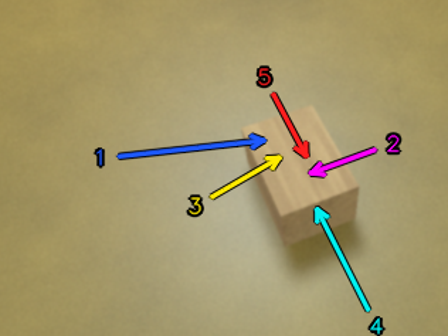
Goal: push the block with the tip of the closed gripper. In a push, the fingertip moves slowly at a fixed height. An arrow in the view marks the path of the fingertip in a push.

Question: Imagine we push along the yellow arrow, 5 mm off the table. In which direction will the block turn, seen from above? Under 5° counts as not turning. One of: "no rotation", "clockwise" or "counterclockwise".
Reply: clockwise
